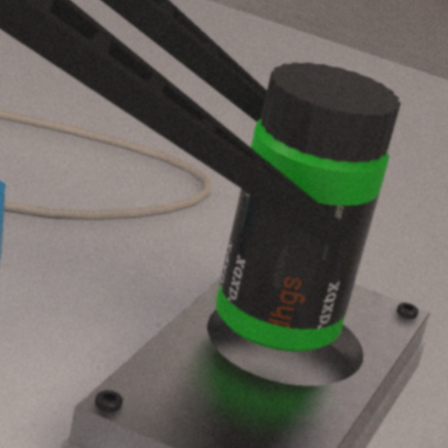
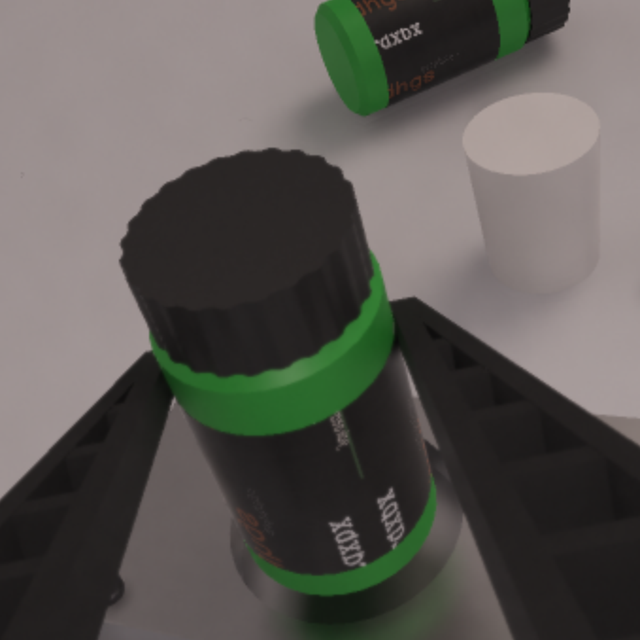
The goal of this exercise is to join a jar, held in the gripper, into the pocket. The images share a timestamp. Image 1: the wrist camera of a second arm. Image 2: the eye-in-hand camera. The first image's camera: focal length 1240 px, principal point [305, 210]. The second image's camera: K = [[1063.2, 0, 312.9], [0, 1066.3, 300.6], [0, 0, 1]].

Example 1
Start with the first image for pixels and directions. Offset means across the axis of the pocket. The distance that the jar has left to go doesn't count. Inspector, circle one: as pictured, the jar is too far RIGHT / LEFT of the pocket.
Left
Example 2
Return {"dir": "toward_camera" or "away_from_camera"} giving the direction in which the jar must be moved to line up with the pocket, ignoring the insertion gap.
{"dir": "away_from_camera"}
